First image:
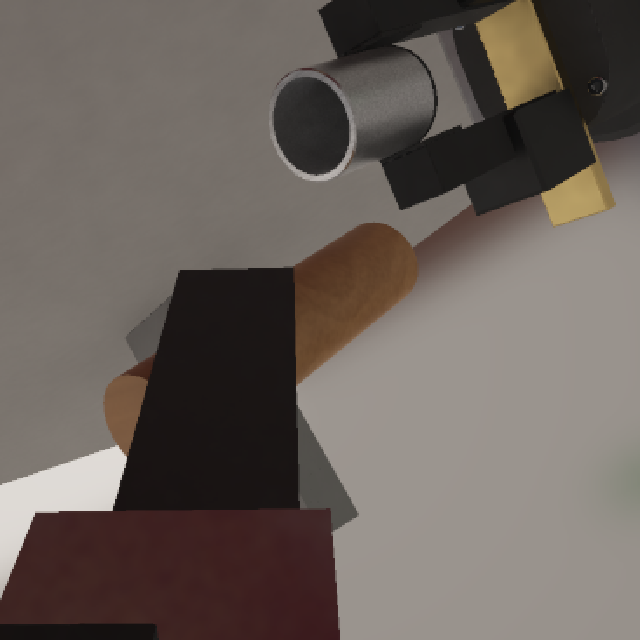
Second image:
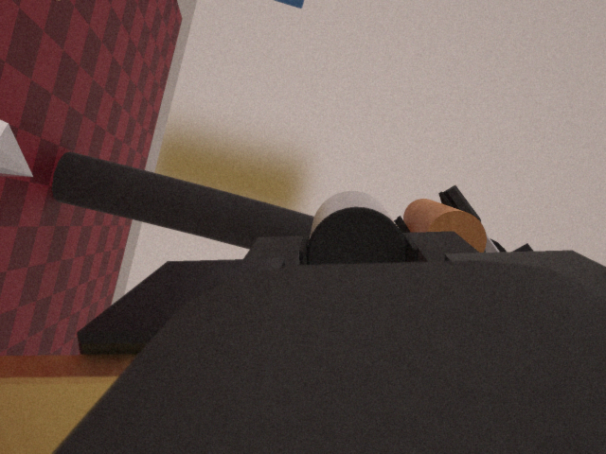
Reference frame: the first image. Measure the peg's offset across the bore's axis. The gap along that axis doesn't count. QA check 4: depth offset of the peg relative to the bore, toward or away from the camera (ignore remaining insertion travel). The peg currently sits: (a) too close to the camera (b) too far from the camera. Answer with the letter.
a

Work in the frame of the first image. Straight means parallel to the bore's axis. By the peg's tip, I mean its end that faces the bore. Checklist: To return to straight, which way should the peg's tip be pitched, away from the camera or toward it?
The tip should be pitched 5° toward the camera.

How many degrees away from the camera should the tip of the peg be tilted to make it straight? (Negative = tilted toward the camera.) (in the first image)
-5°

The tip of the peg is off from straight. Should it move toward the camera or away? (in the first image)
toward

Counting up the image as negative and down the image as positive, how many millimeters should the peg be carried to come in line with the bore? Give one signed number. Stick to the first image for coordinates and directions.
-32.4 mm

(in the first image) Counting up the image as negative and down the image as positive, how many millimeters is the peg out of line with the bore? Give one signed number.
+32.4 mm

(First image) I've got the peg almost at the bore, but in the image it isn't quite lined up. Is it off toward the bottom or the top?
bottom

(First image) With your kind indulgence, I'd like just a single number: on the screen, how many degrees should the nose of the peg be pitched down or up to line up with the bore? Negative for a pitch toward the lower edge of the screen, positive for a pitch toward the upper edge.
-3°

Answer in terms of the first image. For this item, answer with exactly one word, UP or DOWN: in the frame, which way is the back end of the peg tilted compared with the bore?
DOWN
